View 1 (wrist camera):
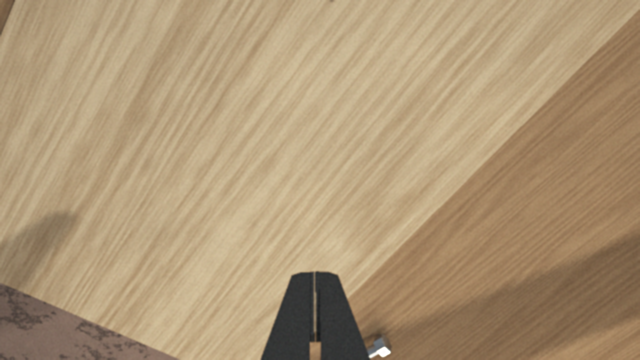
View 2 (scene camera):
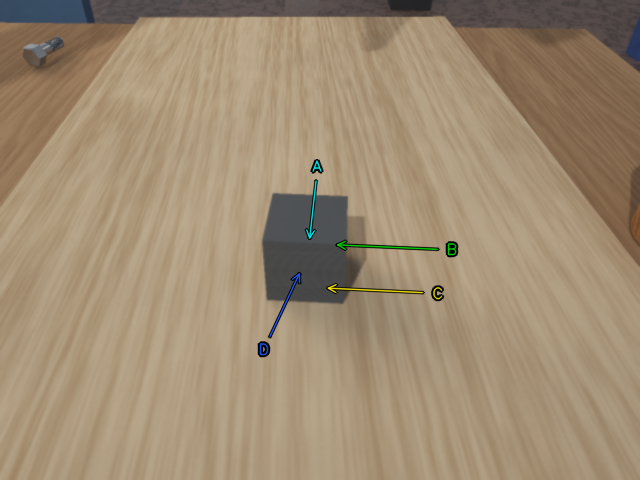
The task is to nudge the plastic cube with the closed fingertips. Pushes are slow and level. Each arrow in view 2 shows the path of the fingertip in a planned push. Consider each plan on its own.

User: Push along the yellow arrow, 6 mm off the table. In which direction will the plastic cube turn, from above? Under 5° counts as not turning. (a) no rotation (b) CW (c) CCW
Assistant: b

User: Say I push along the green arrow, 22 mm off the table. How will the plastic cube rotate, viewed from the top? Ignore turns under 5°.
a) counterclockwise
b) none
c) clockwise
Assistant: c
